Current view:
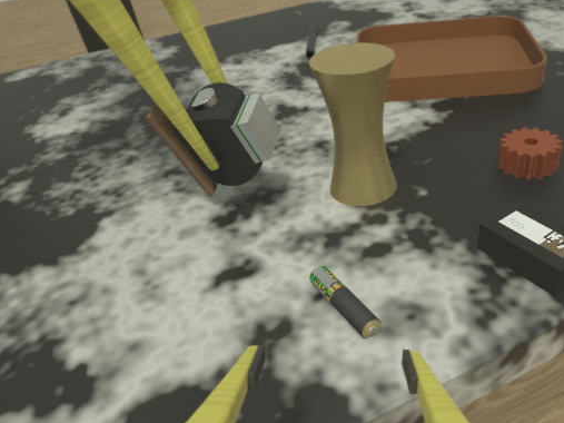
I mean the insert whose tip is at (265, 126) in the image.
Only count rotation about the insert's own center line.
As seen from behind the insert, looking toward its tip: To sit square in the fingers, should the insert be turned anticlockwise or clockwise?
Anticlockwise

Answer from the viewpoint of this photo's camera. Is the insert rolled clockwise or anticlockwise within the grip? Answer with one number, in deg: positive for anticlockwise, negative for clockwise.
9
